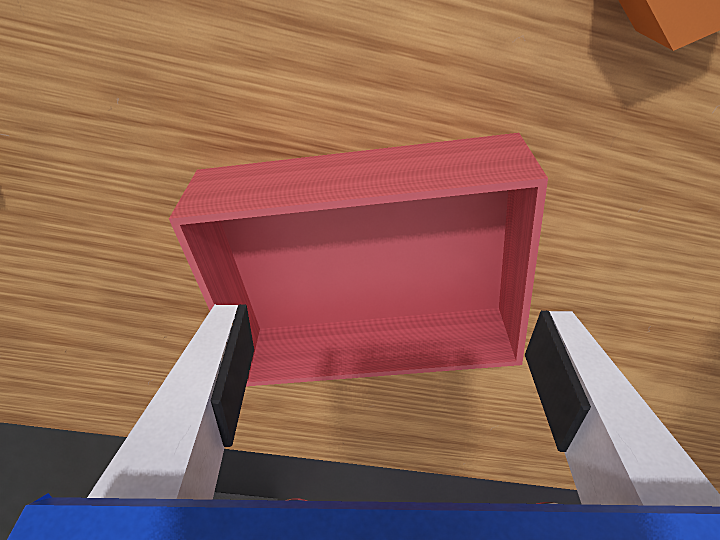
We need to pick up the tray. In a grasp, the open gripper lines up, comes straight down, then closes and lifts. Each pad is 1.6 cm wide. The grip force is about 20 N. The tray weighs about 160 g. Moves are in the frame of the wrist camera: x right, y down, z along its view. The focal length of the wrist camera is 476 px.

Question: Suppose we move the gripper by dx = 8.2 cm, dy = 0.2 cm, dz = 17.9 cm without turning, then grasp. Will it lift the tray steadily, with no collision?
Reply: Yes.

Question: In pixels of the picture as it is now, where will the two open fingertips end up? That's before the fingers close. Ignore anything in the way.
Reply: (447, 295) and (559, 297)
